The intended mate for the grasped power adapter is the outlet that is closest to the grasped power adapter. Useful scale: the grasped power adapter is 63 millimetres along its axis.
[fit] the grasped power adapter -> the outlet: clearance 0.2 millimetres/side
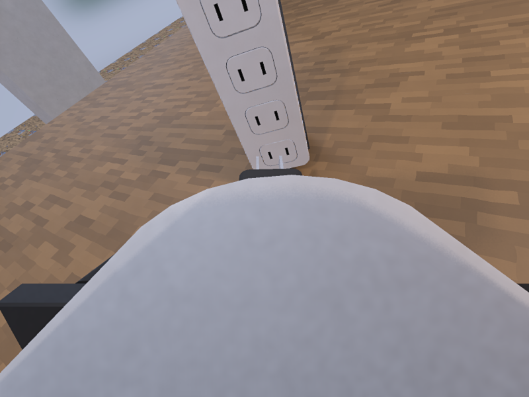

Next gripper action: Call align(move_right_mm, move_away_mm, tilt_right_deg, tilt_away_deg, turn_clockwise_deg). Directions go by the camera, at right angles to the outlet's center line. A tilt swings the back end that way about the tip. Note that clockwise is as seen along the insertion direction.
align(-0.6, -4.7, -2, 1, -17)
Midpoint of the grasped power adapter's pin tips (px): (268, 160)
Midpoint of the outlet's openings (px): (267, 118)
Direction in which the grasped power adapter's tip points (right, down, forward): [-0.04, -0.75, 0.66]
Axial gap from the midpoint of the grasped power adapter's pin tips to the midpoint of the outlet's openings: 35.5 mm
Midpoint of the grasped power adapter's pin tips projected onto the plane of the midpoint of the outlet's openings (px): (268, 124)
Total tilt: 2.1°
